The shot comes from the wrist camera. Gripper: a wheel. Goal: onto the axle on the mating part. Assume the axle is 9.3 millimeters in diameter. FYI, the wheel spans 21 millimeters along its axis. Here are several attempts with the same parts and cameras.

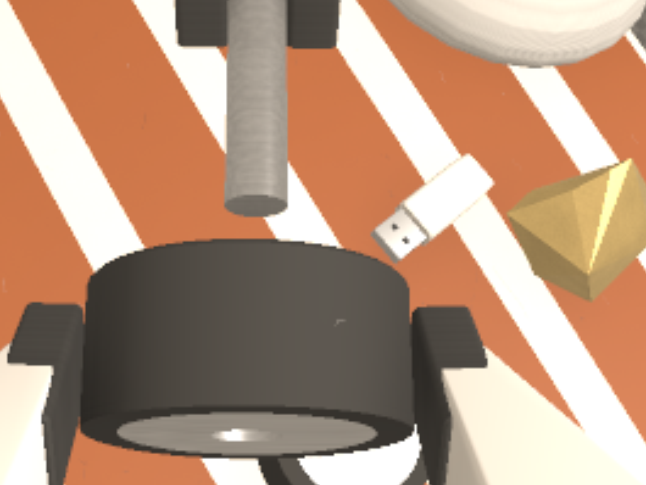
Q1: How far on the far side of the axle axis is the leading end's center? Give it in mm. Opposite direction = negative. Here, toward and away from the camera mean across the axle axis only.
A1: 1.3
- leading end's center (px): [247, 289]

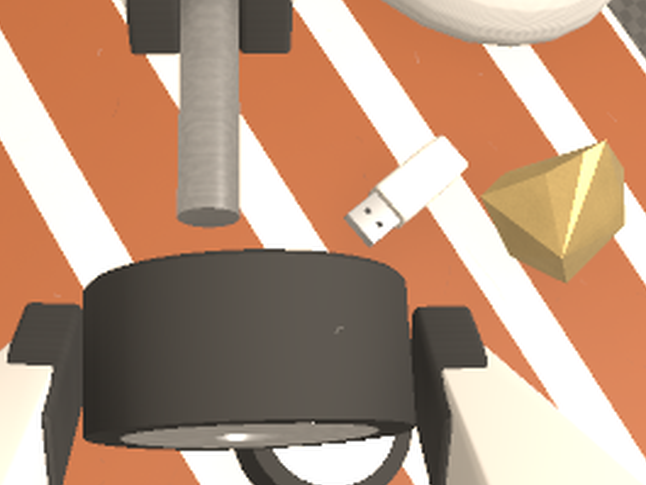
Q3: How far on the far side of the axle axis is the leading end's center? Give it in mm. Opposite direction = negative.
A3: -0.4
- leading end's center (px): [244, 288]

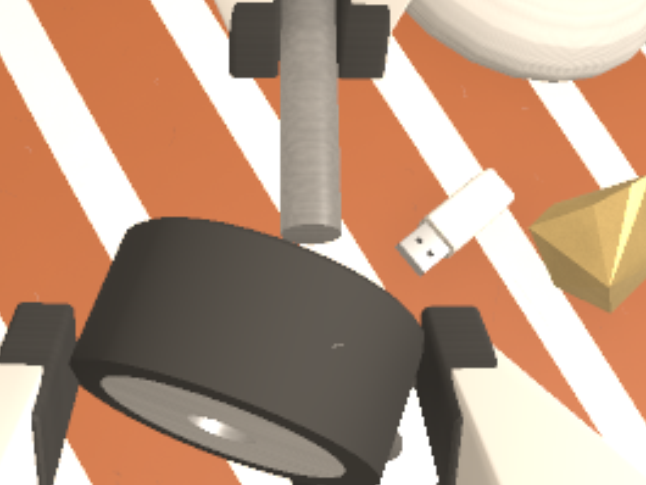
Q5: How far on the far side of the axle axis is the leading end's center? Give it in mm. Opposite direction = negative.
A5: -5.7
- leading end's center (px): [273, 293]
